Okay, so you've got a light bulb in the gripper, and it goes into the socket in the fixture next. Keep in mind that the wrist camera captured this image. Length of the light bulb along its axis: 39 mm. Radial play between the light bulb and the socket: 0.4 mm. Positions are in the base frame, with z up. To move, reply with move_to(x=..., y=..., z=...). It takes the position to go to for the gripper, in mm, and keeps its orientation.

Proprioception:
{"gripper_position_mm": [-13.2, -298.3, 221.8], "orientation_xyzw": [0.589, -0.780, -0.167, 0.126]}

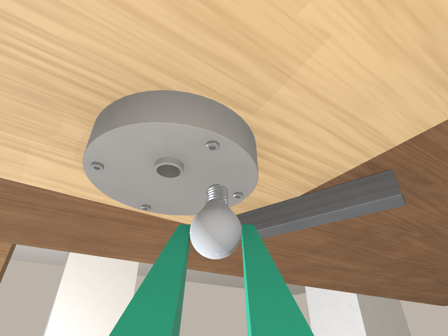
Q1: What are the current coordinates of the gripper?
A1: [-13.2, -298.3, 221.8]
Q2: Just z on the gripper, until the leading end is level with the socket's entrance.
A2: move_to(x=-13.2, y=-298.3, z=214.4)
